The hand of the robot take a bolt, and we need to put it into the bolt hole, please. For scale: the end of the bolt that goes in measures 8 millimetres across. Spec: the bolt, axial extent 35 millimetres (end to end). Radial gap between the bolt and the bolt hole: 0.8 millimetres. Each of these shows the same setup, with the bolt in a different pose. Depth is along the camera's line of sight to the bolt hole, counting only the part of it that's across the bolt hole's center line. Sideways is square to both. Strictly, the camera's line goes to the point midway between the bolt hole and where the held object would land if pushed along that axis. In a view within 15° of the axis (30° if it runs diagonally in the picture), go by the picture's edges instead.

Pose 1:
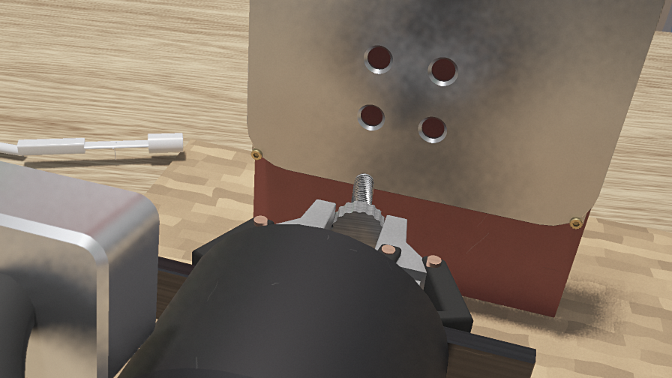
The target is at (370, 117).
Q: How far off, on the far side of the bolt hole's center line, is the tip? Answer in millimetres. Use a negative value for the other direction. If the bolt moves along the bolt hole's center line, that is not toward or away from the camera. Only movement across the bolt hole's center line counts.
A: 10.5
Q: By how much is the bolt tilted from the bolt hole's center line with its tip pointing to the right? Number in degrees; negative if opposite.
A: -8.8
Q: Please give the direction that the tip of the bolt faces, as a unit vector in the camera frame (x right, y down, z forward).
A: [0.09, -0.53, 0.84]

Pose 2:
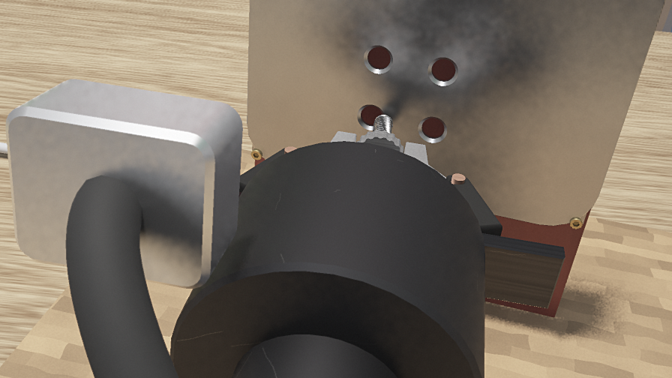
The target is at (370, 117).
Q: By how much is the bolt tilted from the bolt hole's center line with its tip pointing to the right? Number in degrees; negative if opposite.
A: -6.4
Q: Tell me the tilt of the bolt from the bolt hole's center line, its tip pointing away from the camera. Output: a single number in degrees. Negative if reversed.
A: 6.2
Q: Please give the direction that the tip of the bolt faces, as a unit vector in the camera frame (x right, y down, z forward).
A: [0.11, -0.47, 0.87]

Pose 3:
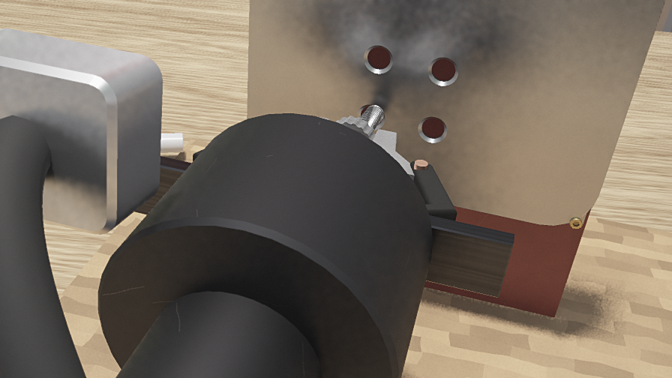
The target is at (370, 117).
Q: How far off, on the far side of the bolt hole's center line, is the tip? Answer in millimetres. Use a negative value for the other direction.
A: -4.3
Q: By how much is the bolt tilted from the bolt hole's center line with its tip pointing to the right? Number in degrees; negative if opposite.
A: 6.1
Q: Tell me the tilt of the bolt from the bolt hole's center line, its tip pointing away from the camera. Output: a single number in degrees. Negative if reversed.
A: 2.2
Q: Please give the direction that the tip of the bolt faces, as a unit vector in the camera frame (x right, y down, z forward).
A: [0.33, -0.43, 0.84]

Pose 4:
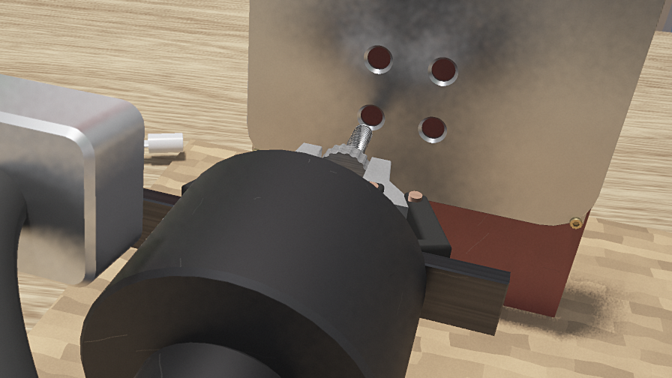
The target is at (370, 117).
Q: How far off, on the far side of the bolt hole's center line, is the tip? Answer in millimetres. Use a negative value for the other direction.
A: 0.1
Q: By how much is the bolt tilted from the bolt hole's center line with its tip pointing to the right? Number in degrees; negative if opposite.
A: 0.0
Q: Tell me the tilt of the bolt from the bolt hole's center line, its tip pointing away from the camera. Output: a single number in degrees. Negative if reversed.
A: 0.0
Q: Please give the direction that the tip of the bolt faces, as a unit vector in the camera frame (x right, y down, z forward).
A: [0.25, -0.51, 0.82]

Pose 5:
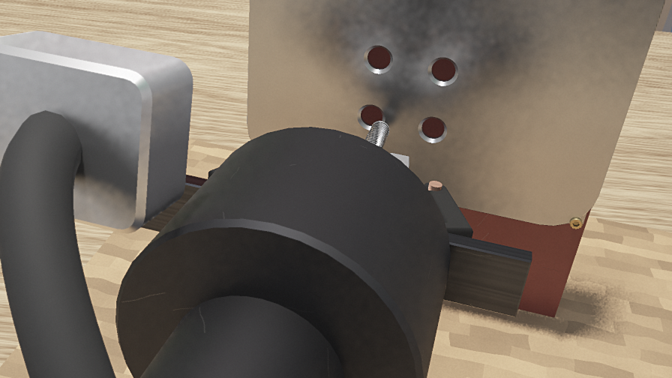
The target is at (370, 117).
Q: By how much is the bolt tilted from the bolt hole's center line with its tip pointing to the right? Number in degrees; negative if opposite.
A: 0.1
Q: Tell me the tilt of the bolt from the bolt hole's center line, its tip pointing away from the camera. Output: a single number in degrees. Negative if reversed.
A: -0.7
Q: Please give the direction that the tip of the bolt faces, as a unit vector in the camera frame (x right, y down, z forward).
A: [0.26, -0.52, 0.81]

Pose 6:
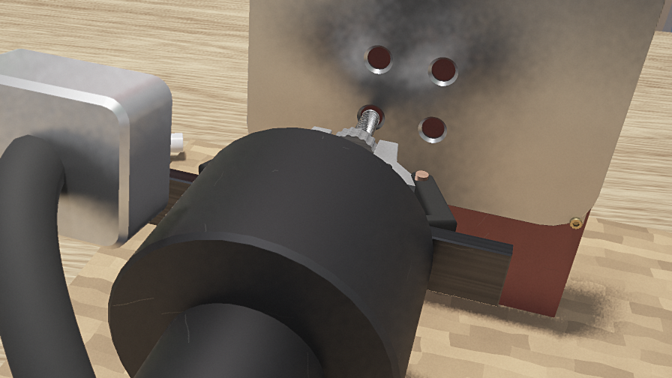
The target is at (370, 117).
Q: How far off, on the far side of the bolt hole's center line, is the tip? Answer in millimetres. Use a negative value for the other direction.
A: 0.0
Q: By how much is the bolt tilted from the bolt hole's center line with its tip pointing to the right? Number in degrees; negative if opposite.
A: 0.0
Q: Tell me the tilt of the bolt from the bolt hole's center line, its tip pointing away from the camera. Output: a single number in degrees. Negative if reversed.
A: 0.0
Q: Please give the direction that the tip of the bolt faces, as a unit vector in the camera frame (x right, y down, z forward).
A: [0.25, -0.51, 0.82]

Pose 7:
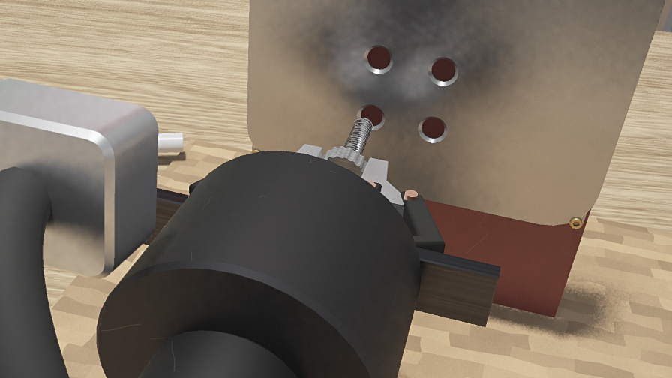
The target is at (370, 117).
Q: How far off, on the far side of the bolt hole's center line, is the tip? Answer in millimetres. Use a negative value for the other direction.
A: 2.6
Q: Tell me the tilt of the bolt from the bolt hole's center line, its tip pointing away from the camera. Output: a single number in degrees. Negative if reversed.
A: -8.6
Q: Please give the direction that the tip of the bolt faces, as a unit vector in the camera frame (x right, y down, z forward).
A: [0.28, -0.63, 0.73]

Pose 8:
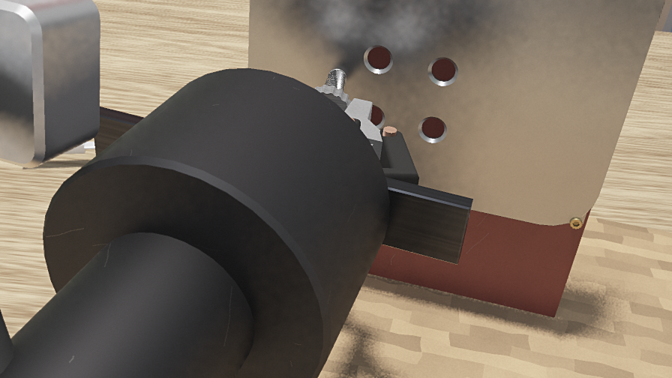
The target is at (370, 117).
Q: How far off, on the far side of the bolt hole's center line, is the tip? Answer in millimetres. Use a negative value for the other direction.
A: -8.8
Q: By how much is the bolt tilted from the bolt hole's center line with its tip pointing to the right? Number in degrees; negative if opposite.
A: -7.4
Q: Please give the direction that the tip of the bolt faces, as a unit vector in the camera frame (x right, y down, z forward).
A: [0.12, -0.54, 0.84]
